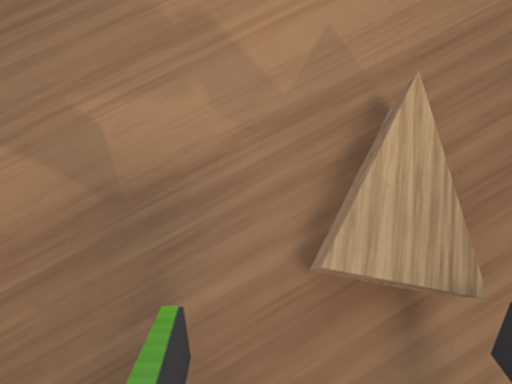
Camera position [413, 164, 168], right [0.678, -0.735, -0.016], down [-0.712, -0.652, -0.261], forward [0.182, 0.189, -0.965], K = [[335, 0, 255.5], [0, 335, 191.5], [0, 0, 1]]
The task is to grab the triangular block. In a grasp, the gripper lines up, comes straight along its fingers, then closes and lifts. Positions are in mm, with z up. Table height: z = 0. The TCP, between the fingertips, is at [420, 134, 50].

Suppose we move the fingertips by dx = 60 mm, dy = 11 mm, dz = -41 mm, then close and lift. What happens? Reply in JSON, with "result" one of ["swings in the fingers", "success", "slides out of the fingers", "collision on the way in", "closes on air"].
{"result": "success"}

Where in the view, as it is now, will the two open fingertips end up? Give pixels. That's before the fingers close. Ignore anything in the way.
[278, 207] and [489, 203]

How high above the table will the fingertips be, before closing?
9 mm

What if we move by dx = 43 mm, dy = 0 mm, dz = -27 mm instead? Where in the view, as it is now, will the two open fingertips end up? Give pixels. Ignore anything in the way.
[272, 245] and [510, 241]

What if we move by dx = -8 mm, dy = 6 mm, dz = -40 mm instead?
[183, 324] and [413, 320]

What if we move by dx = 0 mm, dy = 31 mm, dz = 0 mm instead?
[124, 266] and [419, 261]

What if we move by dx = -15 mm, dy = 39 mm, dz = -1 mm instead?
[76, 283] and [371, 278]

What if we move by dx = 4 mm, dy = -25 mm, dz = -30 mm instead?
[253, 359] and [507, 356]
